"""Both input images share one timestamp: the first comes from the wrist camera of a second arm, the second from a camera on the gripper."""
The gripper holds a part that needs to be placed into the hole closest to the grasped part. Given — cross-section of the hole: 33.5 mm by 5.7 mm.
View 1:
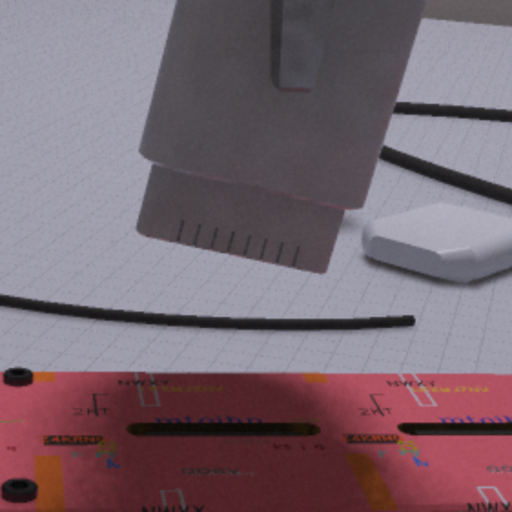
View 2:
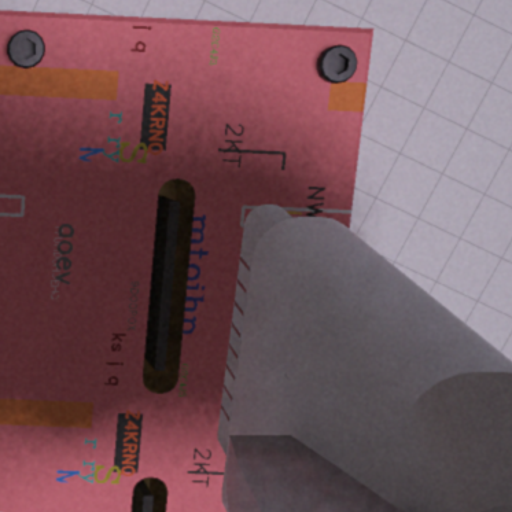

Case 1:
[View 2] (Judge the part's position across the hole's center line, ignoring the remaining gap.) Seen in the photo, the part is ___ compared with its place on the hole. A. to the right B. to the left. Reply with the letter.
A
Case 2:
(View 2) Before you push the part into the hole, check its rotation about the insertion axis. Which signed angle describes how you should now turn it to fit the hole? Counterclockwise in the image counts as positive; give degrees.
-2°
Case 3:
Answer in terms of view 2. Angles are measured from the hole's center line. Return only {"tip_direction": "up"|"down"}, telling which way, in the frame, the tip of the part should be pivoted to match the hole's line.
{"tip_direction": "down"}
